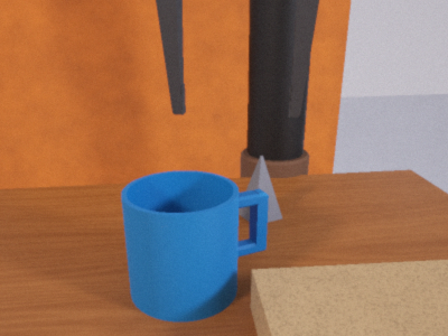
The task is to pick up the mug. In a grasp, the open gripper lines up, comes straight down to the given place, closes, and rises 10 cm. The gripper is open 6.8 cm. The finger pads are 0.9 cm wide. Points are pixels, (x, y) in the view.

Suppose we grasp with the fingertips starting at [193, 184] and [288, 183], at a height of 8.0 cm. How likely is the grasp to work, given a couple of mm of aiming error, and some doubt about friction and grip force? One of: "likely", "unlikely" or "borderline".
borderline
